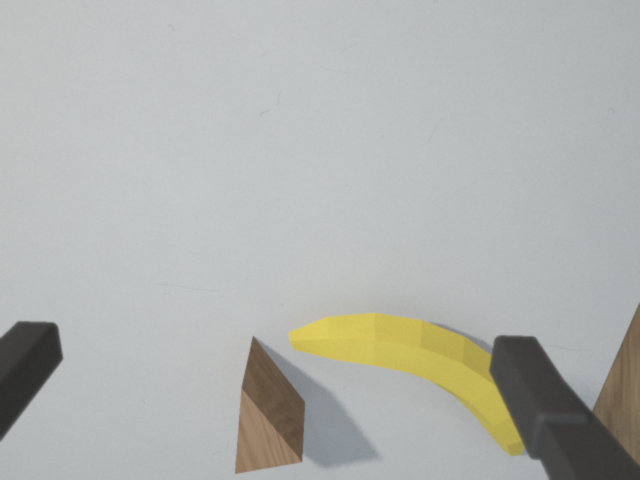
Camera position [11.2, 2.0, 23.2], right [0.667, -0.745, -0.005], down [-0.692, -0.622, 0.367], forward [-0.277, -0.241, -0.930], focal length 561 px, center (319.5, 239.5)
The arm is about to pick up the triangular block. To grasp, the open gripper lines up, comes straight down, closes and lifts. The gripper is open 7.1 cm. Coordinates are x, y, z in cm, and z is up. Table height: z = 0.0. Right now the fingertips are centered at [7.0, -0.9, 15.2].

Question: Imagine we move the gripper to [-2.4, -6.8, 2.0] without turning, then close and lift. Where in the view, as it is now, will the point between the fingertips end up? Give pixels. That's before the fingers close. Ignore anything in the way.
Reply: [266, 395]

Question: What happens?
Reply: It's held firmly, and lifts cleanly.

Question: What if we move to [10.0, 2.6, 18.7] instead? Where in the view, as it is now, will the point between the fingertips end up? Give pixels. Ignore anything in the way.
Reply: [160, 85]

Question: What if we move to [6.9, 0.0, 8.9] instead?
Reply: [270, 199]

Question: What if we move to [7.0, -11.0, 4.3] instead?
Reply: [497, 345]

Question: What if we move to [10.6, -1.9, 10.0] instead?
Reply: [425, 156]

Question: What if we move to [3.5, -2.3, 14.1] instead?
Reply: [227, 463]
